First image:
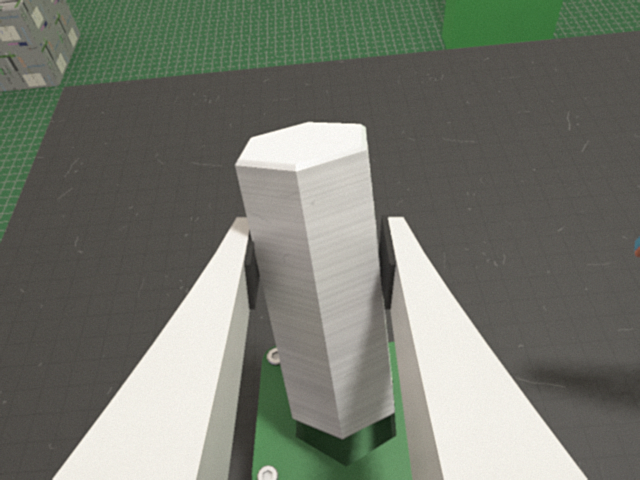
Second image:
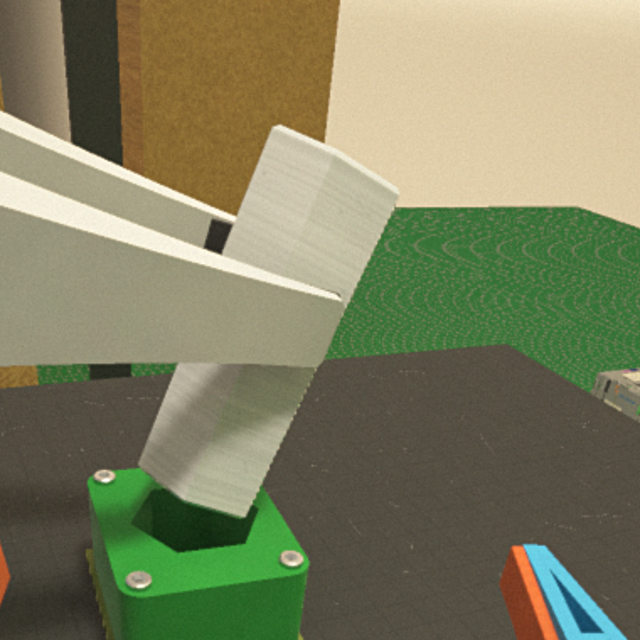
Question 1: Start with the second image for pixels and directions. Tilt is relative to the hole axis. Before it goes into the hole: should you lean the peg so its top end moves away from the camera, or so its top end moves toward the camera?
toward

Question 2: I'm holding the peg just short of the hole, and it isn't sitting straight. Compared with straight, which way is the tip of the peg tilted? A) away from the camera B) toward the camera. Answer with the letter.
B

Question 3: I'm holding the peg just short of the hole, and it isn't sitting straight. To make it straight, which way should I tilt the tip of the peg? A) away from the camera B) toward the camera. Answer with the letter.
A

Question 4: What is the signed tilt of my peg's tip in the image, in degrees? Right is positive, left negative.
-22°

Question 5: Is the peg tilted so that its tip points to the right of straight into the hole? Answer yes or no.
no

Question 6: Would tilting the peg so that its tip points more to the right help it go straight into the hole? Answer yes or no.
yes
